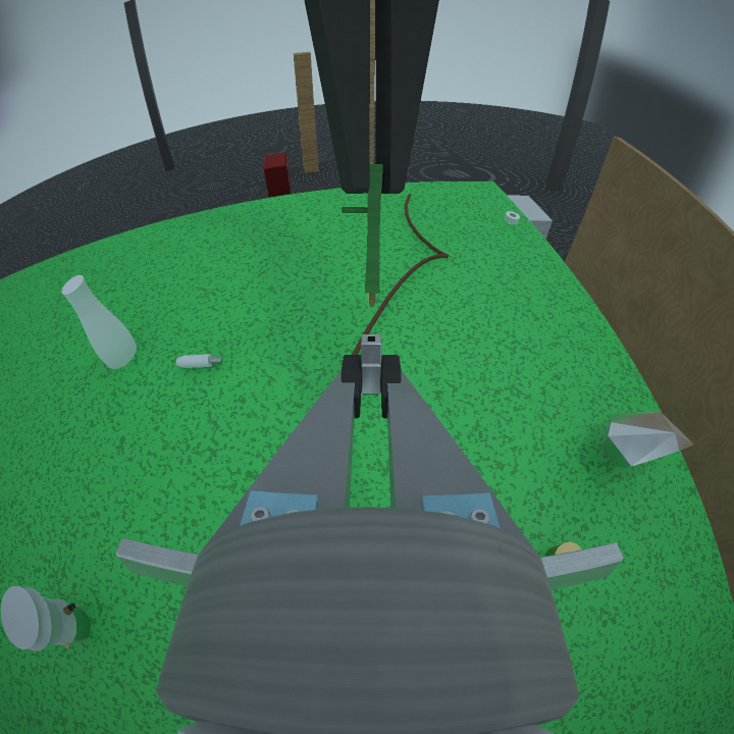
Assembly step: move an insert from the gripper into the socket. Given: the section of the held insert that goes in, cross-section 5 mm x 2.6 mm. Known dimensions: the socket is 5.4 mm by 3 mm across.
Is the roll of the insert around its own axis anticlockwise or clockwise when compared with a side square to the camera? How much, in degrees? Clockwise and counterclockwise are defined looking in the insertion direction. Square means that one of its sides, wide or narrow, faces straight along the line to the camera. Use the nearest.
Can't tell exactly from this view: probably between 27° clockwise and 10° anticlockwise. A closer look or another angle would help.
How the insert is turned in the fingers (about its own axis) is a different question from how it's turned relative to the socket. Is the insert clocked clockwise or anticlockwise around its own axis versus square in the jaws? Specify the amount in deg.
Hard to tell from this view: somewhere between 40° clockwise and 3° clockwise. A closer look or another angle would help.
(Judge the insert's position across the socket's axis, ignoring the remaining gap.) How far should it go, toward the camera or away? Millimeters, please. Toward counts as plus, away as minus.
+2.1 mm
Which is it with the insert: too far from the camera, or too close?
Too far from the camera, 2.1 mm.
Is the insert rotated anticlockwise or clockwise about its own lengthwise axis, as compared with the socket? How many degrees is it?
Hard to tell from this view: probably between 26° clockwise and 11° anticlockwise. A closer look or another angle would help.
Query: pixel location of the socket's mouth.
(371, 338)
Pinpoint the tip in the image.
(371, 306)
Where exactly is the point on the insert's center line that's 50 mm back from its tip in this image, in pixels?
(374, 176)
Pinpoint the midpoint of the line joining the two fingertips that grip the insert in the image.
(372, 193)
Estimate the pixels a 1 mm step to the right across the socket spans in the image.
2.5
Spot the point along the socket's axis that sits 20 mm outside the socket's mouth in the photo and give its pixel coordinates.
(371, 289)
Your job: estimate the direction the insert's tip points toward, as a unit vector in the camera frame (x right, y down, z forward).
[-0.02, 0.90, 0.44]
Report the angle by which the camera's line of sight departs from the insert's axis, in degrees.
73°
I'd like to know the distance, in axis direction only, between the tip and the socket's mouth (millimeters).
12.7 mm
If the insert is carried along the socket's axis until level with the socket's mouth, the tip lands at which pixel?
(371, 336)
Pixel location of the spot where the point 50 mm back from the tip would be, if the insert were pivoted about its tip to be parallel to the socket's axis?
(372, 176)
